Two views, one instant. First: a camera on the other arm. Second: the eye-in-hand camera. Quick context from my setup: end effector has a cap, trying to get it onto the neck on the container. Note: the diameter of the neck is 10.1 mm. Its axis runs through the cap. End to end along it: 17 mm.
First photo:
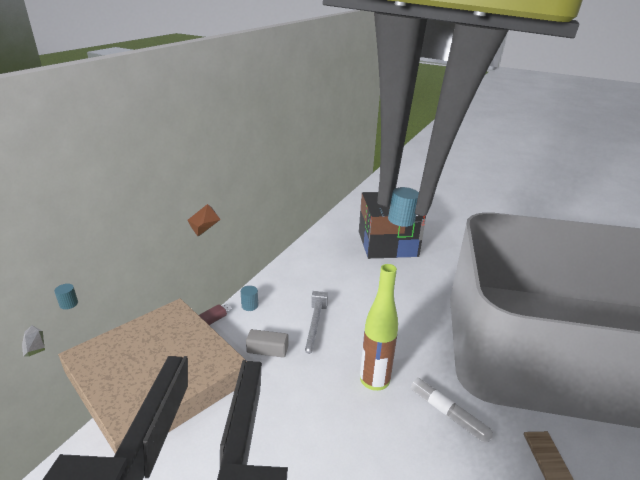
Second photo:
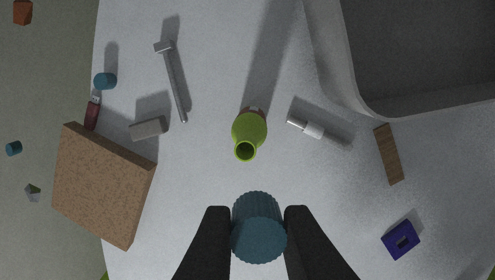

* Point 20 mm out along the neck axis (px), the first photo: (392,241)
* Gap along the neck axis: 40.6 mm
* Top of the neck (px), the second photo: (245,151)
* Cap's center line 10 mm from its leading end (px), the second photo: (257,228)
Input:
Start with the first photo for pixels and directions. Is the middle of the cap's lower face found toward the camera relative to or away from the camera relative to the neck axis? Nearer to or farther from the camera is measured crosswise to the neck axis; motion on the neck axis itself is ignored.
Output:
Toward
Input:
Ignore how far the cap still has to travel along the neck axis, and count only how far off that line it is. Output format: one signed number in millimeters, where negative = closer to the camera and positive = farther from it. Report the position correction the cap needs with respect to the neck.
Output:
9.9
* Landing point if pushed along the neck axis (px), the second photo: (257,170)
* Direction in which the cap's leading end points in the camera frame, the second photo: [-0.03, -0.20, 0.98]
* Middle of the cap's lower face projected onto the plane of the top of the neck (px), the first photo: (393,277)
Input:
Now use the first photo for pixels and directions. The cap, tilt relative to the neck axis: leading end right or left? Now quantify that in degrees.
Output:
Left, 3°
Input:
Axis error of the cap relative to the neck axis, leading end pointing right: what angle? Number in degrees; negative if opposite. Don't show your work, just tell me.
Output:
-3
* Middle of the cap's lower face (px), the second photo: (255,212)
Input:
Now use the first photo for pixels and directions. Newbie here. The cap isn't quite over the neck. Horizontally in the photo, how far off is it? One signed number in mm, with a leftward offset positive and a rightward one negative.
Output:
-3.7 mm
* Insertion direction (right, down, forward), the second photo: [0.03, -0.22, 0.98]
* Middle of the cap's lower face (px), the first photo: (401,219)
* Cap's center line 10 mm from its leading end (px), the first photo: (404,204)
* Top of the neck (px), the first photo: (388,268)
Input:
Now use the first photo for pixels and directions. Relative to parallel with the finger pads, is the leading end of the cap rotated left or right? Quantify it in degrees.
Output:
0°
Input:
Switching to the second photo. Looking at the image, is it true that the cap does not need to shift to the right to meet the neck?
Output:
Yes
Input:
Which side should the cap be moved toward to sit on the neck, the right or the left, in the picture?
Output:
left
